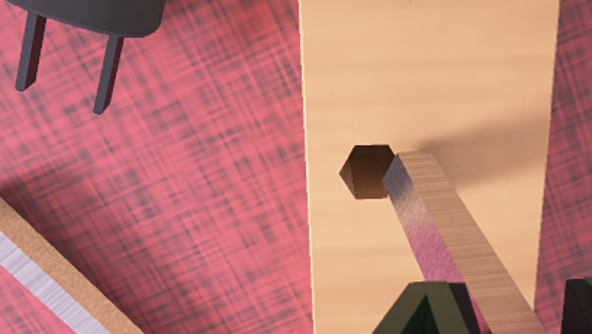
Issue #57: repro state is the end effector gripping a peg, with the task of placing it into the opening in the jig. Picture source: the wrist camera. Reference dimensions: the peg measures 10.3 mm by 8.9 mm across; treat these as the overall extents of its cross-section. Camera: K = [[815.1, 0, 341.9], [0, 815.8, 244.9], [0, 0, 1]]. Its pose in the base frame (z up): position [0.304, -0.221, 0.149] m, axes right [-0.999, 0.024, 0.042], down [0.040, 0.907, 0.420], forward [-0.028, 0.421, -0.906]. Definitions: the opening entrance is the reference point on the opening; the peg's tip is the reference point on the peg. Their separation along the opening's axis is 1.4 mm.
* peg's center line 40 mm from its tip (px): (476, 294)
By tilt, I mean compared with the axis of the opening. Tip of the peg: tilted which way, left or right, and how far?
3° to the left
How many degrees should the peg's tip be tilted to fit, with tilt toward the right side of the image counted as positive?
3°
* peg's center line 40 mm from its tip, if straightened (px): (455, 295)
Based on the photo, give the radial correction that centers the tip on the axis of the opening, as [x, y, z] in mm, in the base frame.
[6.6, -0.5, 0.0]
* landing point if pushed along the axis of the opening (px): (412, 173)
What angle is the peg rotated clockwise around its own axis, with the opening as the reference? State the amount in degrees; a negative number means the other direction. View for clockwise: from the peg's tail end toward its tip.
-2
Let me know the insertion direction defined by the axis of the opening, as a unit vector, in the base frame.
[0.00, 0.00, -1.00]
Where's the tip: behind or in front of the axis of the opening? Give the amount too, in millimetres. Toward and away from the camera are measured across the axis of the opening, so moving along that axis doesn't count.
behind, 2.2 mm
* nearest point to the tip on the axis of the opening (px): (372, 175)
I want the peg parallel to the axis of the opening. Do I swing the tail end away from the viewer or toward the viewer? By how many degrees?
toward, 1°
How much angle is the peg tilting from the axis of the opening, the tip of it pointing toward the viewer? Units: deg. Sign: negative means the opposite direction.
1
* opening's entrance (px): (371, 172)
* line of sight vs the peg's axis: 23°
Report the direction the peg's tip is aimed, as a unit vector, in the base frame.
[0.06, 0.00, -1.00]
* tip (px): (413, 176)
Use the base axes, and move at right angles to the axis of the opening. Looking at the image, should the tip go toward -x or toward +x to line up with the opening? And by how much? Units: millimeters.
+x, 6.6 mm
